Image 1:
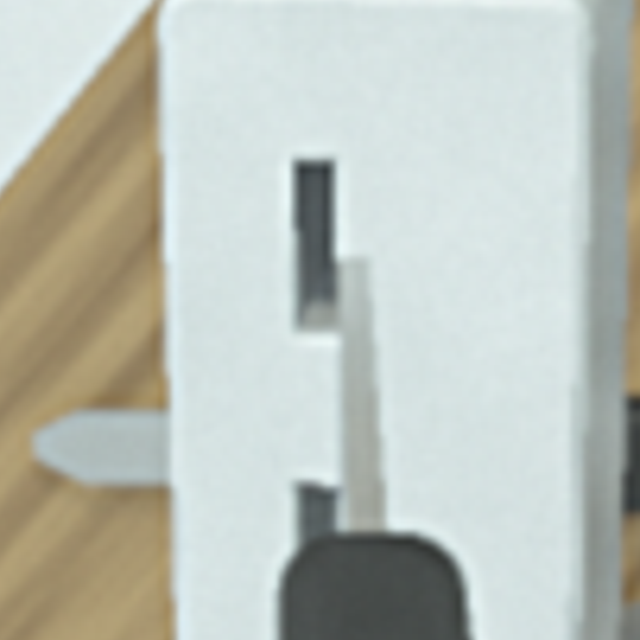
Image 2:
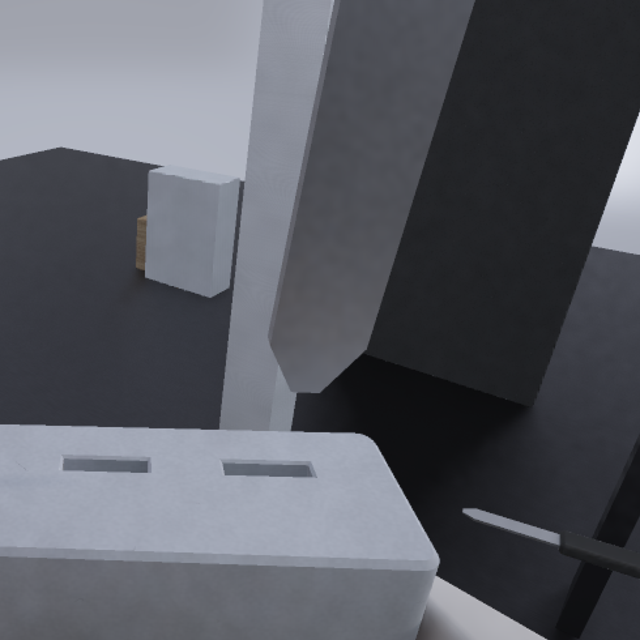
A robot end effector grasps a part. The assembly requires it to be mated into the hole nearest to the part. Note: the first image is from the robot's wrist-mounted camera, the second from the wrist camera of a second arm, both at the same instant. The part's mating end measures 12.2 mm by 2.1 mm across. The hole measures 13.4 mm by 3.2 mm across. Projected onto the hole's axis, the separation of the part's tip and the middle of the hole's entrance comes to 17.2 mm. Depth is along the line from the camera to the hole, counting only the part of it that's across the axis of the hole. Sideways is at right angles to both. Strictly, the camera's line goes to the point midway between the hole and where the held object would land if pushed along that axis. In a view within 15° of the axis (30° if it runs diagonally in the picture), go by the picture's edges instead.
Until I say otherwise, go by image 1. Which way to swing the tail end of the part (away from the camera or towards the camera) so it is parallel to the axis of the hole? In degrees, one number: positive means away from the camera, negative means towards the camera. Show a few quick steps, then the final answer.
Tip at (351,307)
50 mm back along its center line: (367,614)
If it were straight, that would be at (212,624)
The difference has a component of 70.2 px towards the camera
At about 16.98 px/mm, that's 70.2 / 16.98 = 4.1 mm
Its tail end leans asin(4.1 / 50) = 5° that way, so its tip points away from the camera
=> +5
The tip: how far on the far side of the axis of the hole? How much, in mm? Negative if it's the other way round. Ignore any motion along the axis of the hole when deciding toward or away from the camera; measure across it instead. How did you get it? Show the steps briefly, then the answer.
Image 1: tip at (351,307), hole at (314,251)
Image 2: tip at (304,390), hole at (267,468)
Let g be the gap along the axis, d the offset away from image 1's camera, and s the offset to the right in image 1
s ≈ 4.0 mm
In image 1 it looks 2.2 mm out along the axis: 0.36 g + 0.93 d - 0.02 s = 2.2
In image 2 it looks 11.3 mm out along the axis: 0.81 g + 0.1 d - 0.58 s = 11.3
Solving: g = 17.3 mm, d = -4.3 mm
=> -4.3
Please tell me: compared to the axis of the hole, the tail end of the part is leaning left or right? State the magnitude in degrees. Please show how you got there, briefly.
Tip at (351,307)
50 mm back along its center line: (367,614)
If it were straight, that would be at (212,624)
The difference has a component of 135.6 px right
At about 18.87 px/mm, that's 135.6 / 18.87 = 7.2 mm
Its tail end leans asin(7.2 / 50) = 8° that way, so its tip points left
=> right, 8 deg
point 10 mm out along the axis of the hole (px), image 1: (291,297)
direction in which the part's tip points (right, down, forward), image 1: [0.02, -0.32, 0.95]
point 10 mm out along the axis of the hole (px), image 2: (275,413)
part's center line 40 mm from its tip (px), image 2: (381,85)
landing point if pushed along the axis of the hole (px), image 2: (287,490)
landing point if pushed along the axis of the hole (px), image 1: (387,226)
